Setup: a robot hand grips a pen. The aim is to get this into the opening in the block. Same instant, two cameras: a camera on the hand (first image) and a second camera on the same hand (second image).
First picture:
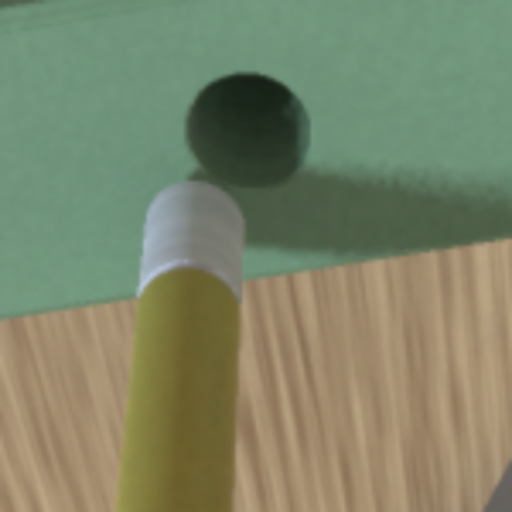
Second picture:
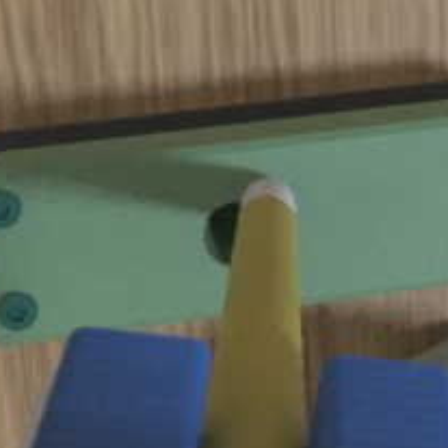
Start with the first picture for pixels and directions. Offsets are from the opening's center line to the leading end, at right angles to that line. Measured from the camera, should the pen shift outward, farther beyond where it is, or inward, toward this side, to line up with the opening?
Inward

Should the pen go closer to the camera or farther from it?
Closer

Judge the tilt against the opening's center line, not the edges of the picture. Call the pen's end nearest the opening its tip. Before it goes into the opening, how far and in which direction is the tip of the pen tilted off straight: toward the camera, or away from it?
2° away from the camera

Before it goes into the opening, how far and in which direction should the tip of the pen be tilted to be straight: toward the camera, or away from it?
2° toward the camera

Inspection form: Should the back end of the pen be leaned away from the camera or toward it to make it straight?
The back end should be leaned 2° away from the camera.

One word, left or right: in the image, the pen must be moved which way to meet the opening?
right

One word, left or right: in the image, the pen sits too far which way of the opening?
left

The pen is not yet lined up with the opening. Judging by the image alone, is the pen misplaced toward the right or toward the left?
Toward the left
